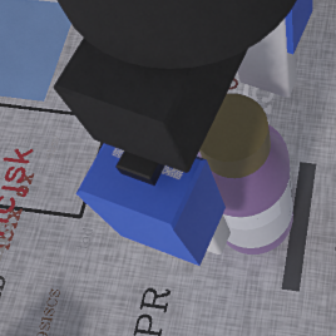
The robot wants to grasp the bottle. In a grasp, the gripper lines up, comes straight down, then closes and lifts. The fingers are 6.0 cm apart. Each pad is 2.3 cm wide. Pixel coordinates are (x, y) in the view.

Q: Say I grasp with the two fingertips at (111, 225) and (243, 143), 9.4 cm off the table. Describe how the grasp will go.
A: A finger hits the bottle on the way in.
